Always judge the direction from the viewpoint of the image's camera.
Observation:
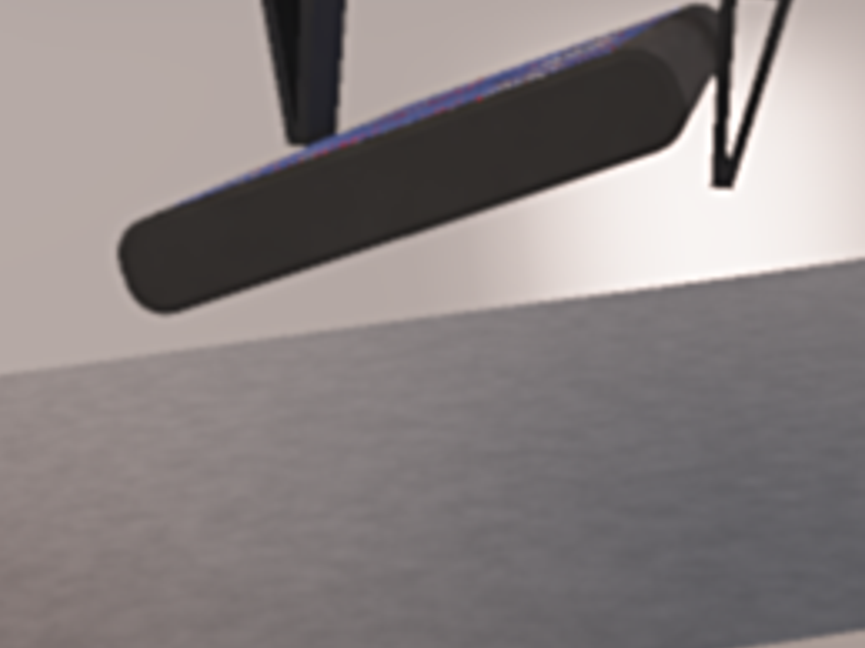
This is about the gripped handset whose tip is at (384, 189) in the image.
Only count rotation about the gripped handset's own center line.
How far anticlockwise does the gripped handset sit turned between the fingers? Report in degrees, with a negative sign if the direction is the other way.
25
